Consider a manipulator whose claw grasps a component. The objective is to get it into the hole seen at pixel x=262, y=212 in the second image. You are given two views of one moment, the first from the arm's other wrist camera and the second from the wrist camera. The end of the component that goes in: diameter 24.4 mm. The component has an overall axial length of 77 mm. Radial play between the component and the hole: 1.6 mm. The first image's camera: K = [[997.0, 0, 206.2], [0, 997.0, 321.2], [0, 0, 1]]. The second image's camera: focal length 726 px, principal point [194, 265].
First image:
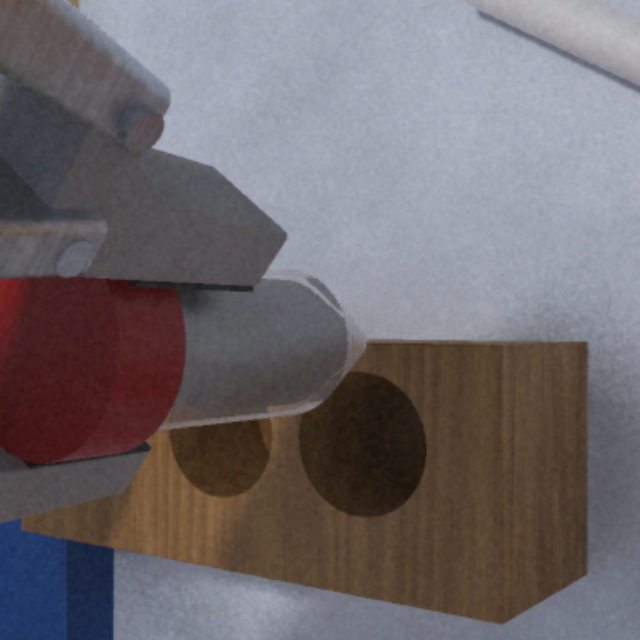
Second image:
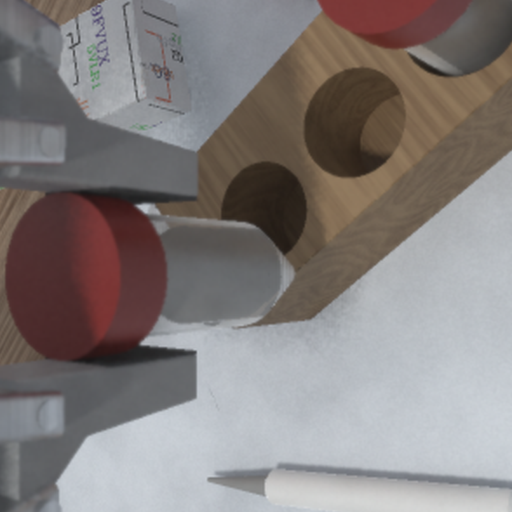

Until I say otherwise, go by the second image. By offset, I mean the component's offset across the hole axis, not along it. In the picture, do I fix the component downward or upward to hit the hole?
Fix it upward in the picture.
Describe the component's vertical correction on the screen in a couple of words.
Move it up
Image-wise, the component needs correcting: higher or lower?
Higher
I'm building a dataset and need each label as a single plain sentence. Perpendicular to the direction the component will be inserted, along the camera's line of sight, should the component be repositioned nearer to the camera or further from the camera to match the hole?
It should be repositioned further from the camera.
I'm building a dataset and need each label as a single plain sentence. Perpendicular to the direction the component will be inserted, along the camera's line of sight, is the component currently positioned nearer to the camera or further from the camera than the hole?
It is positioned nearer to the camera.
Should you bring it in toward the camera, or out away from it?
Out away from it
